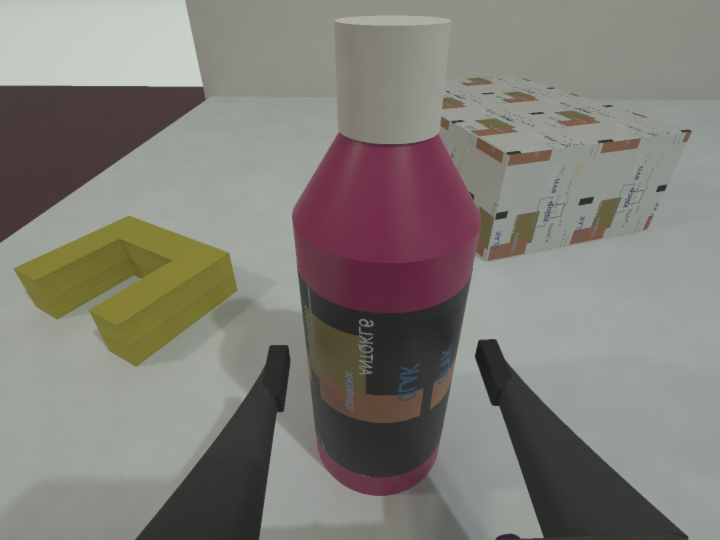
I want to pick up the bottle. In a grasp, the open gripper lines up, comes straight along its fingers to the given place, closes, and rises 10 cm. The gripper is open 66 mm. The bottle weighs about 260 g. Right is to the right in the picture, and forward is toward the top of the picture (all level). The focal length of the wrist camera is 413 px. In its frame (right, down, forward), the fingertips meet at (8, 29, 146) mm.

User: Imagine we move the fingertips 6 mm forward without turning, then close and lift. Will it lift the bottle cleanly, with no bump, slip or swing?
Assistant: Yes

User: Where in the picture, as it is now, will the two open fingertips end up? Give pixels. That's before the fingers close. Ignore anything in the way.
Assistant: (292, 340) and (472, 335)

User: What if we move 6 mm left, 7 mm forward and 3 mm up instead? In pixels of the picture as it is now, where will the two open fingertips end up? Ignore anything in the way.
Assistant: (274, 333) and (455, 329)

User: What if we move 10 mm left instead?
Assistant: (262, 353) and (449, 348)

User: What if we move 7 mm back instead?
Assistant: (287, 367) and (480, 362)

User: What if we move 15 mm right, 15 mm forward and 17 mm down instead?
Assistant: (336, 355) and (498, 351)

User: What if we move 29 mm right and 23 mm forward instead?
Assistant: (369, 309) and (533, 305)

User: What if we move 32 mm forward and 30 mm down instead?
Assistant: (306, 346) and (449, 342)

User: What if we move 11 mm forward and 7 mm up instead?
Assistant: (292, 317) and (471, 312)

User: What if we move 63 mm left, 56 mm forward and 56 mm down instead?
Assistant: (198, 348) and (320, 345)
